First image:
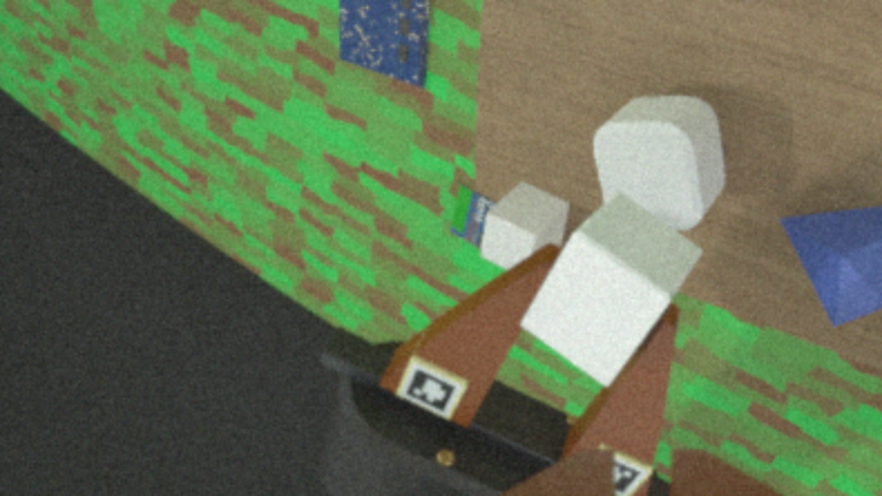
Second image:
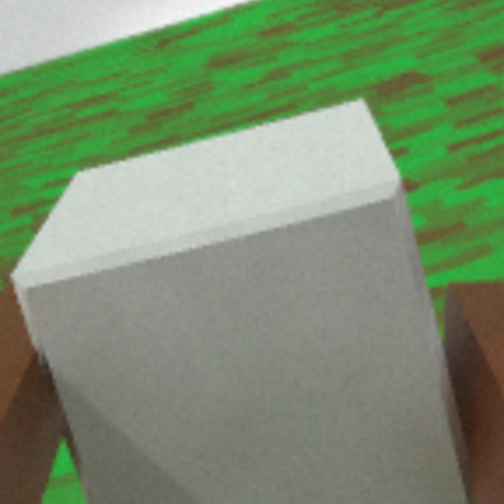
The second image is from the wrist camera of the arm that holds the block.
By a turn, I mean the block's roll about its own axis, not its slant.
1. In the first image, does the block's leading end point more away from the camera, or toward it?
Toward
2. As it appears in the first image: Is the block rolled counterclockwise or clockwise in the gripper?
Clockwise
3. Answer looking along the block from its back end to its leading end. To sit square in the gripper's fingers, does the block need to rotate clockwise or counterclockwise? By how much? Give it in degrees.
Clockwise, 15 deg
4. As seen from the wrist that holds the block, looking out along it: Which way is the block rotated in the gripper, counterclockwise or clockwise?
Counterclockwise
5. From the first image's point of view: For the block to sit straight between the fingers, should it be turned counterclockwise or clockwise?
Counterclockwise
